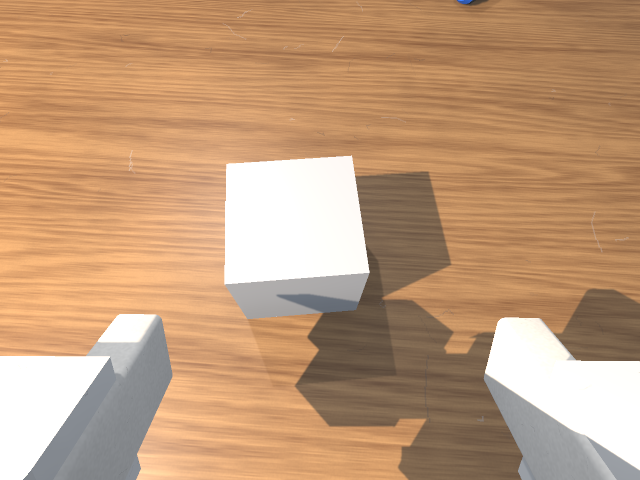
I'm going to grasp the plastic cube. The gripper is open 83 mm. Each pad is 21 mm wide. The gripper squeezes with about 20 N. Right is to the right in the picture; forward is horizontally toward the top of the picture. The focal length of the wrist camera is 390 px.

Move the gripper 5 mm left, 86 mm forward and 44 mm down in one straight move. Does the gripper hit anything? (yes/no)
yes

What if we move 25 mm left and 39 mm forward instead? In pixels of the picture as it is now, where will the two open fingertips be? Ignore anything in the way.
(105, 213) and (382, 216)

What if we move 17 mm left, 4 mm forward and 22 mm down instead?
(140, 345) and (404, 348)

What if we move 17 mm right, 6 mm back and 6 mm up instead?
(229, 367) and (576, 370)

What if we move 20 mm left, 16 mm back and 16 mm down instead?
(106, 416) and (406, 418)

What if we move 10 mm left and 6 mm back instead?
(124, 370) and (454, 372)
